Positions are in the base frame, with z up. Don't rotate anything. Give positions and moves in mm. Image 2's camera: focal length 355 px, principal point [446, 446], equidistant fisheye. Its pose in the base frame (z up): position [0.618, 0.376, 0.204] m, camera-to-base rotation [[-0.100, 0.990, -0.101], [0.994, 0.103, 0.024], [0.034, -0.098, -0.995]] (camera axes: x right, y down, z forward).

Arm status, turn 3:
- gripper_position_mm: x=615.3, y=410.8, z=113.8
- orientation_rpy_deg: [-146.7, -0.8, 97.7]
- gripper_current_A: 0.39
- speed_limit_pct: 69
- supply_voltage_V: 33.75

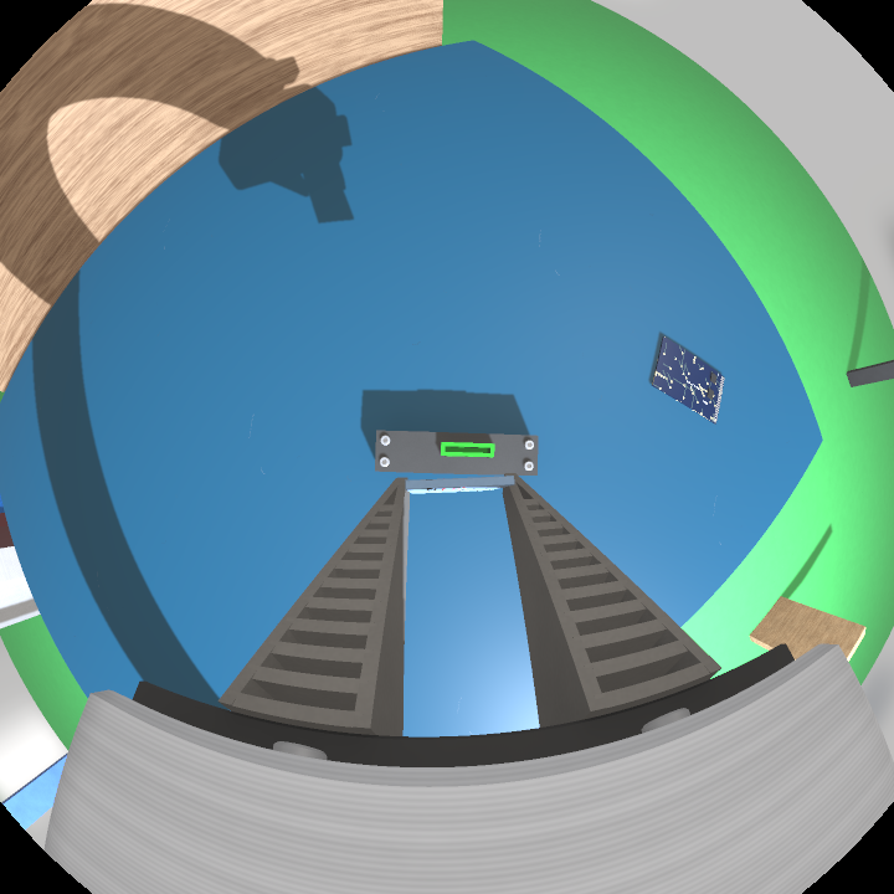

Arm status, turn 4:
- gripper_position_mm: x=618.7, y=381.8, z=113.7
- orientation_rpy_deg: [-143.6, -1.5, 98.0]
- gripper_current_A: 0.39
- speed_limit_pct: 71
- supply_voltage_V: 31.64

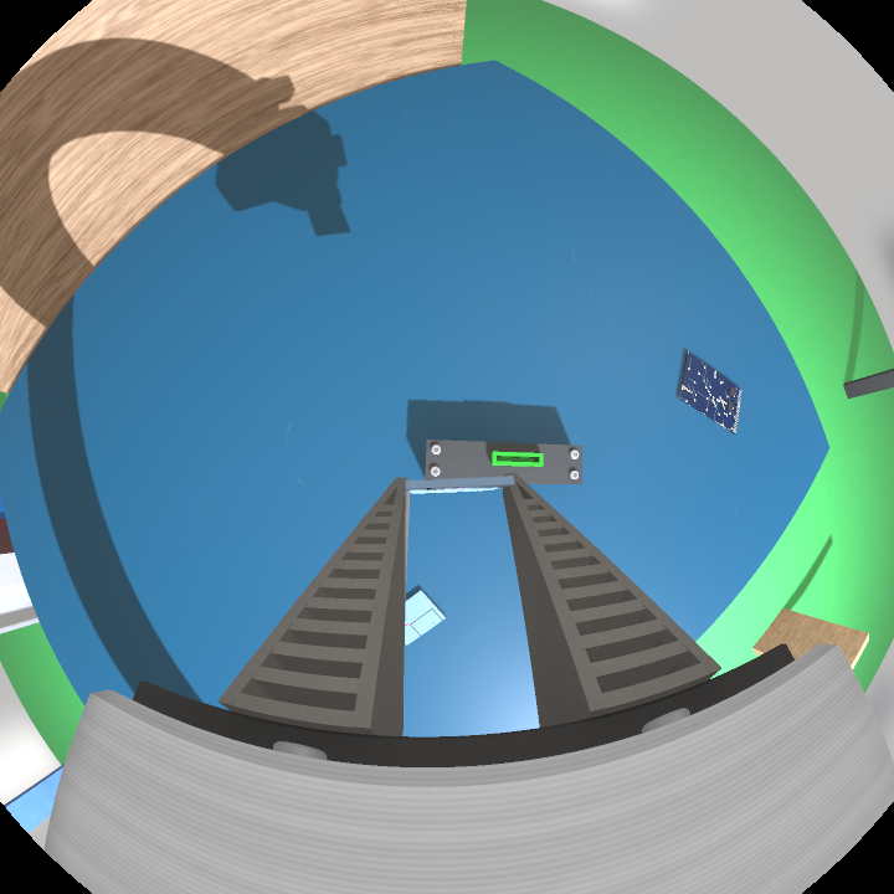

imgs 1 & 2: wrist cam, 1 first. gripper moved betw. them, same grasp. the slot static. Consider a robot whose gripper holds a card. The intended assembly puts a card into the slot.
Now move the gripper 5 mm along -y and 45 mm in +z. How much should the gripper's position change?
x=0.0, y=-5.0, z=45.0
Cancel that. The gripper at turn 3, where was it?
x=615.3, y=410.8, z=113.8
